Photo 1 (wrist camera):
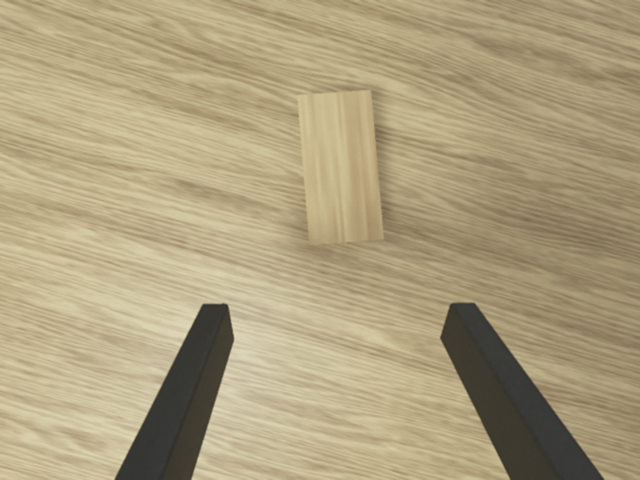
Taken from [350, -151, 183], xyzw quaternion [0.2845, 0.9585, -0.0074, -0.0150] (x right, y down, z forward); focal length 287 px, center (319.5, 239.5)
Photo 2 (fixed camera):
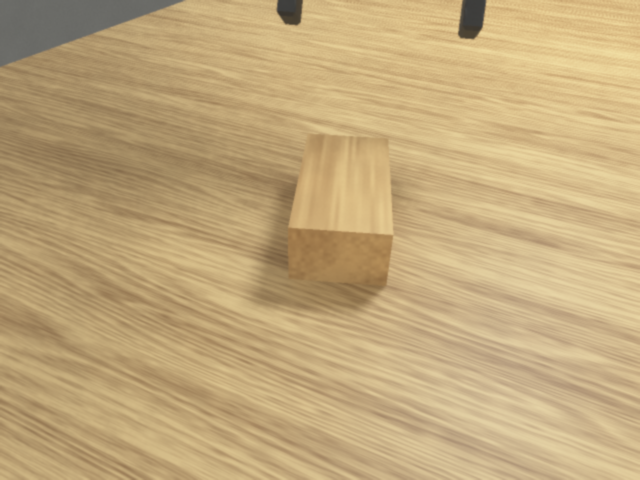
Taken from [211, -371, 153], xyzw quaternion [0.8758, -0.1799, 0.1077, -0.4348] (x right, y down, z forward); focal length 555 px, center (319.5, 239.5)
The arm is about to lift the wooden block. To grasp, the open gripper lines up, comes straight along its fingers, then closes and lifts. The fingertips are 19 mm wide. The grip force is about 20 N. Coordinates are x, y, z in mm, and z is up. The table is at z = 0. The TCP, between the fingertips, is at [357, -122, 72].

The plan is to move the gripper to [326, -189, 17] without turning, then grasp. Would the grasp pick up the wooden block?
Yes

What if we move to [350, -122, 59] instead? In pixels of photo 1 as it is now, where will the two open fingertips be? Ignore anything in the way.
[256, 301] and [443, 301]

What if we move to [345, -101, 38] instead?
[296, 324] and [455, 323]

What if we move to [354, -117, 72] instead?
[247, 327] and [456, 326]
